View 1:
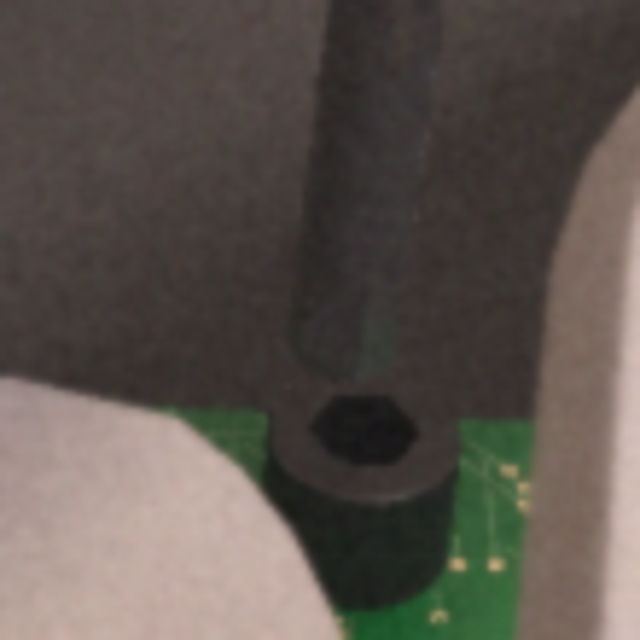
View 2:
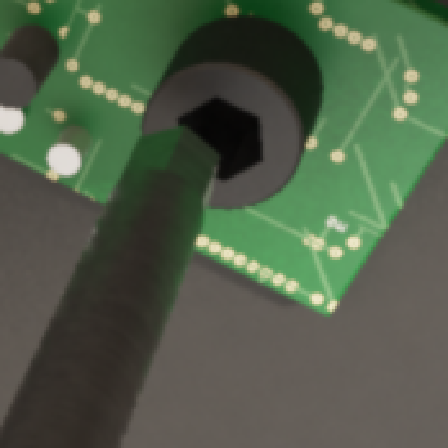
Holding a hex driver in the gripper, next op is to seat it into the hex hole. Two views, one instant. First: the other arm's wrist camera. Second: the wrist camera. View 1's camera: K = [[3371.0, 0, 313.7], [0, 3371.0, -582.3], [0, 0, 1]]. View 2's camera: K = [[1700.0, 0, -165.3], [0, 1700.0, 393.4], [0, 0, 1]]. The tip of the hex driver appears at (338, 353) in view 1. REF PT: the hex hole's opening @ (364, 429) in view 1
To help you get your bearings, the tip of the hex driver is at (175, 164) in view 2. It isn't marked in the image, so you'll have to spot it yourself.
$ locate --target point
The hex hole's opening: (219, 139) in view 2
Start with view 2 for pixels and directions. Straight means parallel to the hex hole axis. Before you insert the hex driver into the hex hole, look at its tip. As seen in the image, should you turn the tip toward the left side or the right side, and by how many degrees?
The right side, 2 degrees
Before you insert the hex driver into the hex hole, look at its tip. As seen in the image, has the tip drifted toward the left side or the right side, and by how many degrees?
The left side, 2 degrees
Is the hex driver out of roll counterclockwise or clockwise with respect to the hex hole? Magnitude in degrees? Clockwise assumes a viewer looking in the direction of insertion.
Clockwise, 17°
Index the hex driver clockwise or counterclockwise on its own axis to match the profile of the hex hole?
Counterclockwise
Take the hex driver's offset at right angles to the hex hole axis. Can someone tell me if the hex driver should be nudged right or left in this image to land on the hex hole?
It should be nudged right.
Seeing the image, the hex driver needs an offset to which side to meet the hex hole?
The right
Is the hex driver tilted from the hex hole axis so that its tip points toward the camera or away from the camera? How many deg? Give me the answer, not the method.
Away, 2°
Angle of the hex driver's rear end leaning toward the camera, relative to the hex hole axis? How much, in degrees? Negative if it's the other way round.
2
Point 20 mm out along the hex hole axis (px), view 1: (385, 239)
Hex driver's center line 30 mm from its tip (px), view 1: (380, 50)
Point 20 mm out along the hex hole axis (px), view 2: (173, 237)
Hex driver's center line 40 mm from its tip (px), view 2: (80, 389)
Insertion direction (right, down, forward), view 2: [0.38, -0.57, 0.73]
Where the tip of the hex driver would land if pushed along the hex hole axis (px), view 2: (194, 127)
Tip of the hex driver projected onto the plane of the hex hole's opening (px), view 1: (331, 428)
